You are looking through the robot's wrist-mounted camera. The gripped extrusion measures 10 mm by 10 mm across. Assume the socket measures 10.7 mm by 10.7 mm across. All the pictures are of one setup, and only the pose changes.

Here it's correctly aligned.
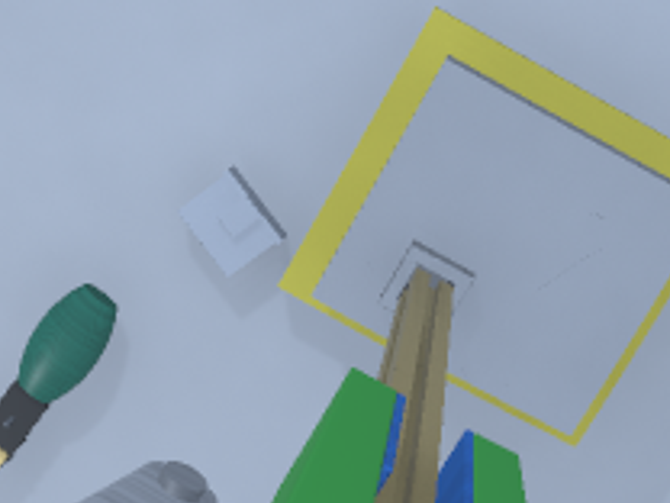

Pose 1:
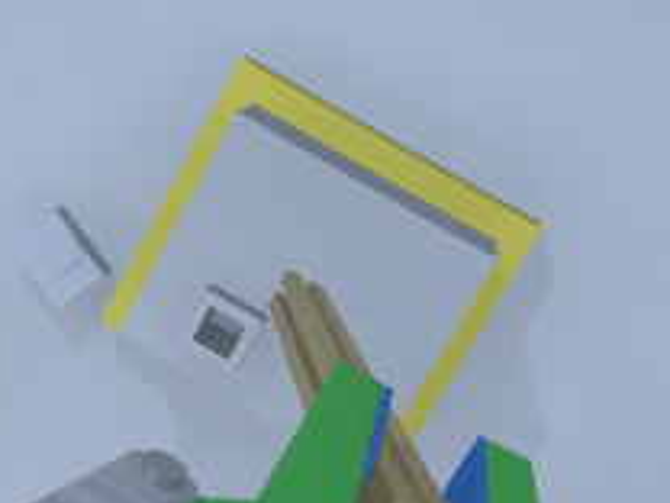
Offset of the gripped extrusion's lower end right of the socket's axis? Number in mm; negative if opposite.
+22
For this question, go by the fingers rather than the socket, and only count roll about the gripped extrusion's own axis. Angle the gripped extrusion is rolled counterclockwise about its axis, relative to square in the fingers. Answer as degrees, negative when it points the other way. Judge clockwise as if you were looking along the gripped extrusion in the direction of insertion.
+1
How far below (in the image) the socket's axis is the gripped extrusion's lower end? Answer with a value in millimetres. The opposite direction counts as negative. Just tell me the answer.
-14
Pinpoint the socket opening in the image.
[219, 333]
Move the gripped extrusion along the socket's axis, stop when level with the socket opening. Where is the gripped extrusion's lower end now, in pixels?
[303, 283]

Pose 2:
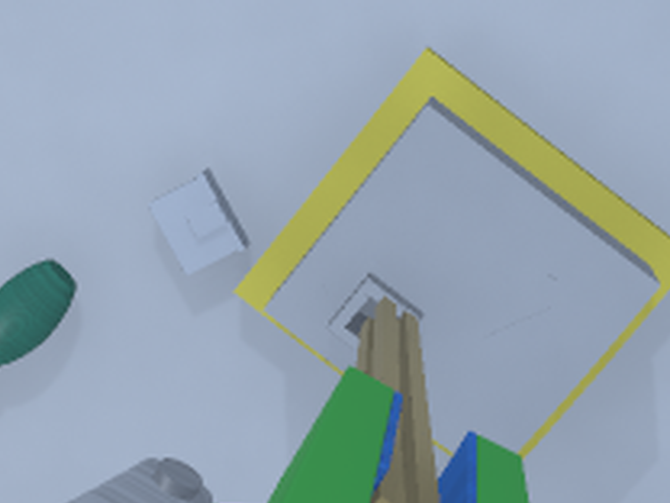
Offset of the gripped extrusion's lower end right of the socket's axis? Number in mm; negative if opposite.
+3
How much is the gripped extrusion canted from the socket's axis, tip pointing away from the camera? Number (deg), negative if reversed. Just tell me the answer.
+5
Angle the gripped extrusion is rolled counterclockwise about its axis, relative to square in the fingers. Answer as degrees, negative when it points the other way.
-6
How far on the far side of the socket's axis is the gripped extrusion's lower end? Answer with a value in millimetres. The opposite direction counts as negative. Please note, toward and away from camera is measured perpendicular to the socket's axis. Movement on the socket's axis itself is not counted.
-4
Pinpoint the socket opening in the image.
[374, 324]
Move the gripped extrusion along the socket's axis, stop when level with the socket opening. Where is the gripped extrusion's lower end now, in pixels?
[392, 313]

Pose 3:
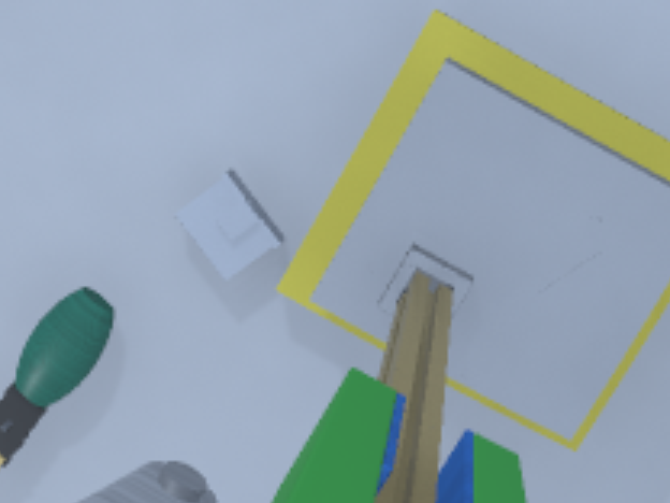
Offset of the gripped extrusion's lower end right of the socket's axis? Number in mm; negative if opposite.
0
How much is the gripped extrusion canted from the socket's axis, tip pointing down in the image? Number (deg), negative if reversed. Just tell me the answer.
0
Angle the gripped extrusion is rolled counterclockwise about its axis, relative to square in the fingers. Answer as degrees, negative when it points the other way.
0
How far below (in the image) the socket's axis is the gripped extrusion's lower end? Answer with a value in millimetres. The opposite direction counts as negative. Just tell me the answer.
0
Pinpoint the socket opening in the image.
[425, 295]
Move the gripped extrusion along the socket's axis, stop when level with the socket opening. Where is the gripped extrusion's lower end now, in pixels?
[425, 297]

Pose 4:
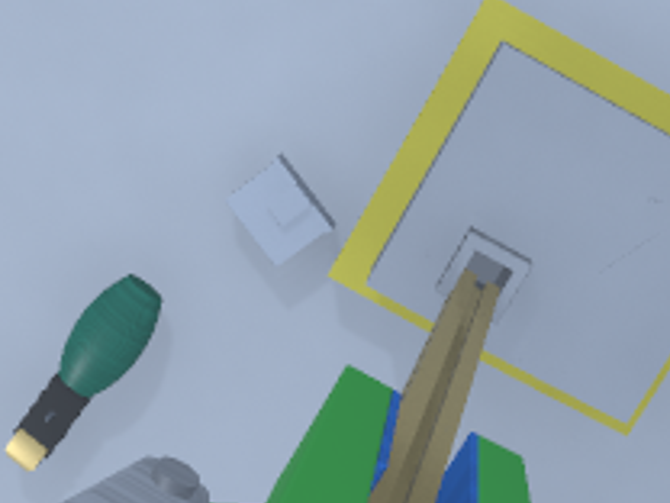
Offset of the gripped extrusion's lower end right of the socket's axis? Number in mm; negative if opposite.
-3
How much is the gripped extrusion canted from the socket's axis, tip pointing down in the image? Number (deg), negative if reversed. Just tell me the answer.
0
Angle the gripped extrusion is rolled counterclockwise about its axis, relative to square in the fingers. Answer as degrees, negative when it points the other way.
0
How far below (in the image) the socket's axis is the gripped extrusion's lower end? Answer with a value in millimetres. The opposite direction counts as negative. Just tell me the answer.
+4
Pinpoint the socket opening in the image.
[483, 279]
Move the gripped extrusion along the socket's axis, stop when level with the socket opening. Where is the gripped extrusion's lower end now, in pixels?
[472, 294]

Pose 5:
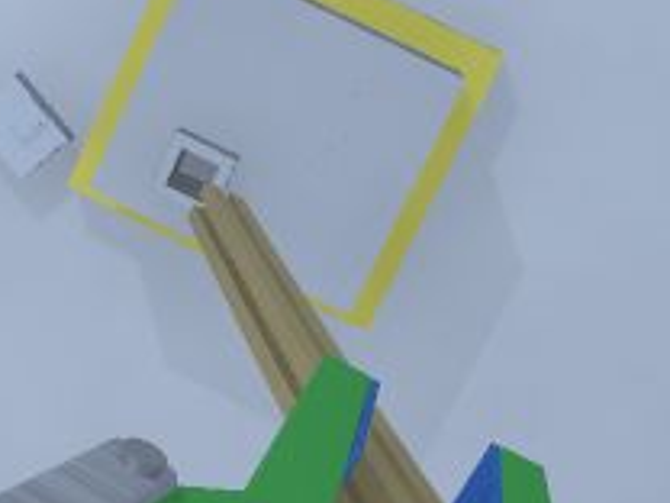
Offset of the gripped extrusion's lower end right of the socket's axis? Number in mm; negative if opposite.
+9
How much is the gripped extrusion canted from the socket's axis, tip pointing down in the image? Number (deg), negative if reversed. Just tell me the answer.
-8
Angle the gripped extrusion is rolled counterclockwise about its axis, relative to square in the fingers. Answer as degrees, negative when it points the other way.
+1
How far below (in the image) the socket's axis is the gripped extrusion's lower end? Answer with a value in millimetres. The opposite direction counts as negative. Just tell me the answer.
+3
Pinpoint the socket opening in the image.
[192, 175]
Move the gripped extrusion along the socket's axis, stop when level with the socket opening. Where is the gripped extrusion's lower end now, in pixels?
[226, 189]

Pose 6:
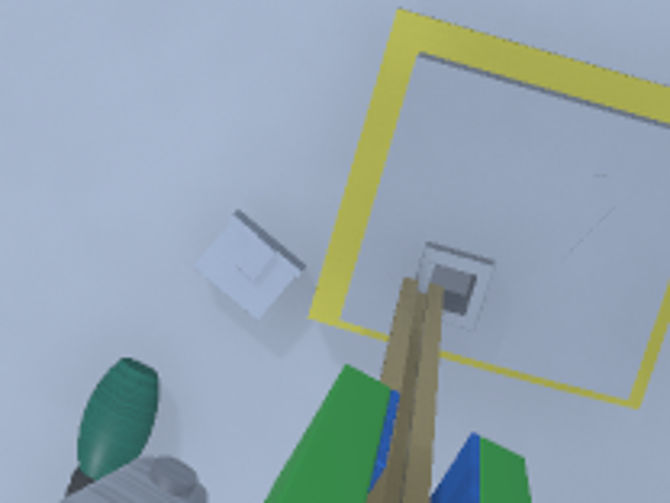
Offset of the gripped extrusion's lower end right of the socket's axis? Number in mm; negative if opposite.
-8
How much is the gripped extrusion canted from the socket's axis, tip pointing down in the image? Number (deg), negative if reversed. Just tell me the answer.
+1
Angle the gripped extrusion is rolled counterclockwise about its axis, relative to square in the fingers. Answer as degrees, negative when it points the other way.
+15
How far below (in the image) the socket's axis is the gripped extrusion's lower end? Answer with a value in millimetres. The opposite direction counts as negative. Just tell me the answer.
+3
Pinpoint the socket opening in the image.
[450, 289]
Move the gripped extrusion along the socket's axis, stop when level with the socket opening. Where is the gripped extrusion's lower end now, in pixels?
[419, 300]

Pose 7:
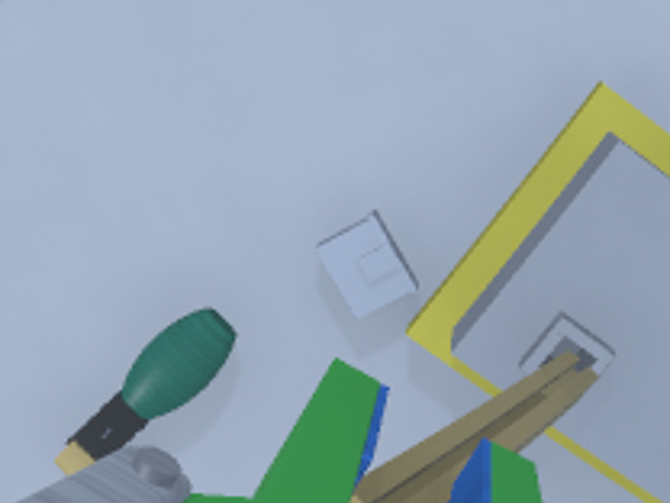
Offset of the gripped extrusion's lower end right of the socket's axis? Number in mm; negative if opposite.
0
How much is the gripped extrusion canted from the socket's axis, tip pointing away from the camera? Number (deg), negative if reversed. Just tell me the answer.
+13
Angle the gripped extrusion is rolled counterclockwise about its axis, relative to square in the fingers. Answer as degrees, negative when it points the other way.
-9
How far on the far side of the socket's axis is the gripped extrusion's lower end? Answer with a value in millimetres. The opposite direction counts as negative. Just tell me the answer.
0
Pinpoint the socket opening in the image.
[568, 363]
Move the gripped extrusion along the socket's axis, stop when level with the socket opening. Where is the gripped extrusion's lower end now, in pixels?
[567, 362]
